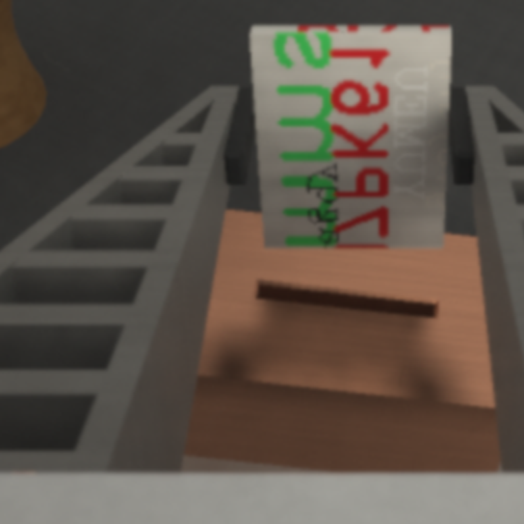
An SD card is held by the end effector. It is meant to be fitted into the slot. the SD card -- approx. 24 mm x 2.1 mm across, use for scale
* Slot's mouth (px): (346, 299)
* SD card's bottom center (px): (353, 245)
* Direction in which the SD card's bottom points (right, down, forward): [0.00, 0.87, 0.50]
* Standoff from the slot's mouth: 6.8 mm
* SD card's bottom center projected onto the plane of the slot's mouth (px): (350, 278)
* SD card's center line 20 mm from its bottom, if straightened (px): (365, 135)
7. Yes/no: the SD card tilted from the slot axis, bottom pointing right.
Yes
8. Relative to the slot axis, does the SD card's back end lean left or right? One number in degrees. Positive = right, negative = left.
-5.5
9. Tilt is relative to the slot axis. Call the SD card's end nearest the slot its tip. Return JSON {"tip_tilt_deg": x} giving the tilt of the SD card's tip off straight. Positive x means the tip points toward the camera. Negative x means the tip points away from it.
{"tip_tilt_deg": 11.0}
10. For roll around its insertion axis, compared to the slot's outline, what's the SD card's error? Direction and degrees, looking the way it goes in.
Counterclockwise 3.5°
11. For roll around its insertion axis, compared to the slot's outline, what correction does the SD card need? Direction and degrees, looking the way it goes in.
Clockwise 3.5°
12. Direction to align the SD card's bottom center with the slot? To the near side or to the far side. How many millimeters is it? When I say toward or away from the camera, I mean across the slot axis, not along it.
3.8 mm to the near side
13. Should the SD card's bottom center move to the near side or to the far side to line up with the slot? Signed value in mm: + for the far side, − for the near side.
-3.8
